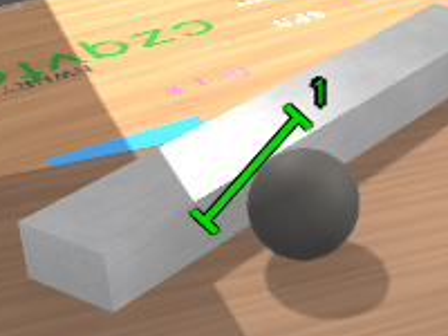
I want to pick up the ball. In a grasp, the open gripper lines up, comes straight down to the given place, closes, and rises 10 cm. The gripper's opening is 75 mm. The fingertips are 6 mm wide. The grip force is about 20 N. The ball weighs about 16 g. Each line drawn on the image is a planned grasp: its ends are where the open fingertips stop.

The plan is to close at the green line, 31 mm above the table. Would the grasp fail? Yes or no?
Yes
